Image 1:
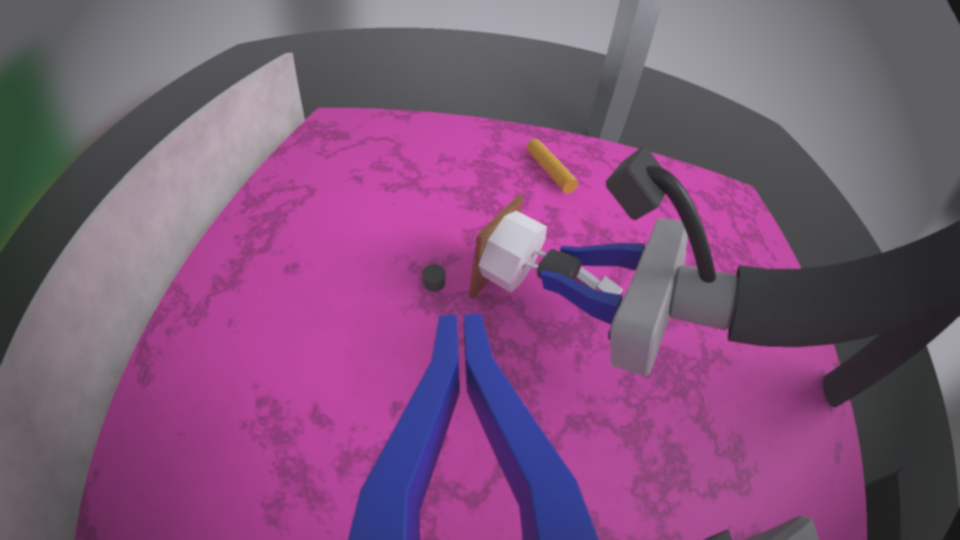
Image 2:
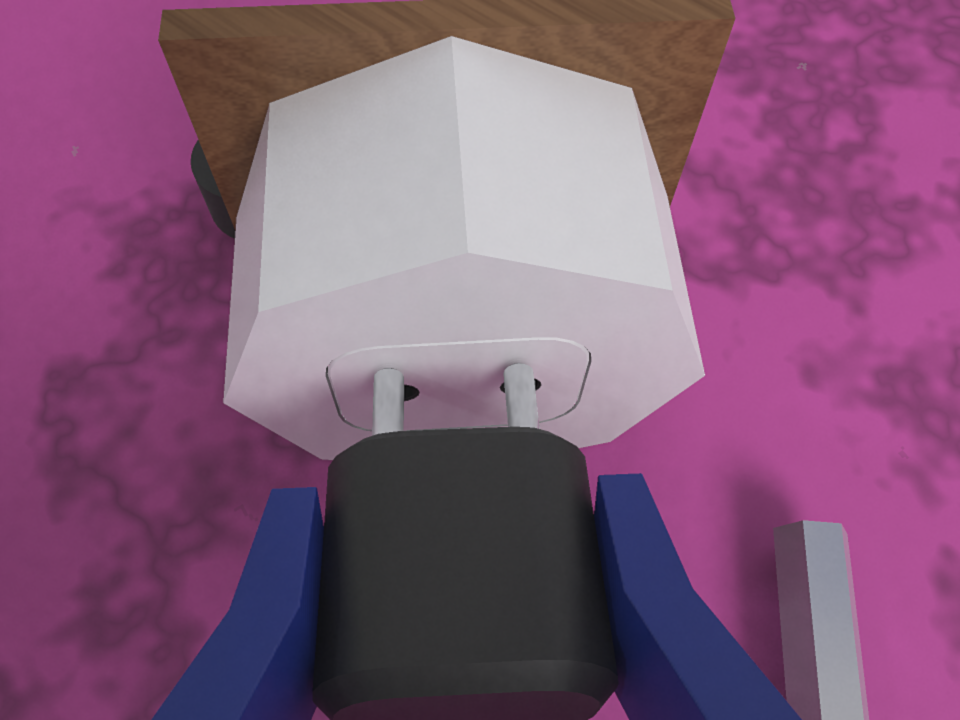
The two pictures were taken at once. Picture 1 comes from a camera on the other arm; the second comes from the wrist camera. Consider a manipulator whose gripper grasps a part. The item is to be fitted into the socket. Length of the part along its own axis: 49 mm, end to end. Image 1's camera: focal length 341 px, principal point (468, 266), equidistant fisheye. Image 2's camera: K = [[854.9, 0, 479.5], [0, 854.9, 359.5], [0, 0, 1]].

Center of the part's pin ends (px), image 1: (530, 256)
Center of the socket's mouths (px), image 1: (528, 260)
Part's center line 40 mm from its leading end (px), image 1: (567, 271)
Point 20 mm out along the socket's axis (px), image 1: (545, 270)
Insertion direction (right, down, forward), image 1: [-0.81, -0.48, 0.32]
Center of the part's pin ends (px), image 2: (453, 372)
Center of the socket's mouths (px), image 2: (459, 389)
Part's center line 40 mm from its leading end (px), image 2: (464, 640)
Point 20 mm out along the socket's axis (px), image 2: (467, 514)
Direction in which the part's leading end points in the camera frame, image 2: [-0.05, -0.78, 0.62]
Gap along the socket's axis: 0.7 mm
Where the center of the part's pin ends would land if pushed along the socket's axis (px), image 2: (453, 368)
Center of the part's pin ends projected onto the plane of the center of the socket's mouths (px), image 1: (529, 256)
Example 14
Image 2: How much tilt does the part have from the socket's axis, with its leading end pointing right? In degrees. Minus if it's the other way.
1
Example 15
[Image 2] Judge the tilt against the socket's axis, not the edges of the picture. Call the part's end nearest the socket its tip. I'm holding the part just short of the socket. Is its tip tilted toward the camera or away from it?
Away from the camera.
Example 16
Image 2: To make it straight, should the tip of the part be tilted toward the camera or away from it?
The tip should be tilted 11° toward the camera.
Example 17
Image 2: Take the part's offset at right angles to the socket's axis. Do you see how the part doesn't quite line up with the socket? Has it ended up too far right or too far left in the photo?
It's ended up too far left.
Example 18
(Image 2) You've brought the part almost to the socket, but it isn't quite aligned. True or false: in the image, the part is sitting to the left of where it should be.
True
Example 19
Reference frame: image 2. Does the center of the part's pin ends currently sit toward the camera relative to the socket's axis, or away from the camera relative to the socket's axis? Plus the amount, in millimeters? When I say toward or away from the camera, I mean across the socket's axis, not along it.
Toward, 7.6 mm
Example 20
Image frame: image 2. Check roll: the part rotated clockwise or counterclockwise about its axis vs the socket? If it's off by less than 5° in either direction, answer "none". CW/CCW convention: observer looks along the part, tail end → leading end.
none
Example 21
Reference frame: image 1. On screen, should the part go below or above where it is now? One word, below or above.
below
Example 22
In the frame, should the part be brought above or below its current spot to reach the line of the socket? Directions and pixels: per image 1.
Below
